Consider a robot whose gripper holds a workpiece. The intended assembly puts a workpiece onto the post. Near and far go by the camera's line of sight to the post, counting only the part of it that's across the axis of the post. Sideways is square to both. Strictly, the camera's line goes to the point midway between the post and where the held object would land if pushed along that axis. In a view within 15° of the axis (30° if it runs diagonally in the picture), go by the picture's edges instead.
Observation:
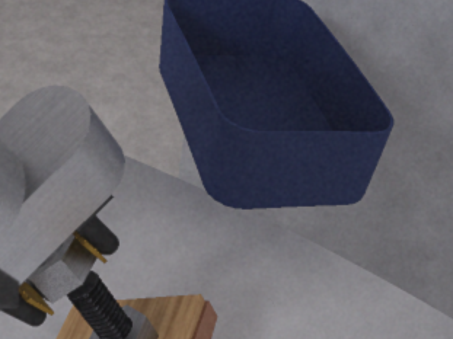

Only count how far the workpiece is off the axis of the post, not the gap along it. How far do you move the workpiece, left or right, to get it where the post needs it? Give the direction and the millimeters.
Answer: 3 mm right
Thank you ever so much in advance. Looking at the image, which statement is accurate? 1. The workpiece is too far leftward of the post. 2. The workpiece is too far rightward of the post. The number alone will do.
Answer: 1
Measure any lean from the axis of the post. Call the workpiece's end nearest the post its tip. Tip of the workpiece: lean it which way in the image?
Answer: Left
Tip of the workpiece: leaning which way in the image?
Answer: Right
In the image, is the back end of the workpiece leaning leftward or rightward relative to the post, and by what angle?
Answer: Leftward, 4°
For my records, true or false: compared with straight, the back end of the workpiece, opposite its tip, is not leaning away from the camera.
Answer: False
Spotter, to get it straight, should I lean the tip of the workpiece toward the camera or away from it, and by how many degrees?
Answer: Away from the camera, 8°
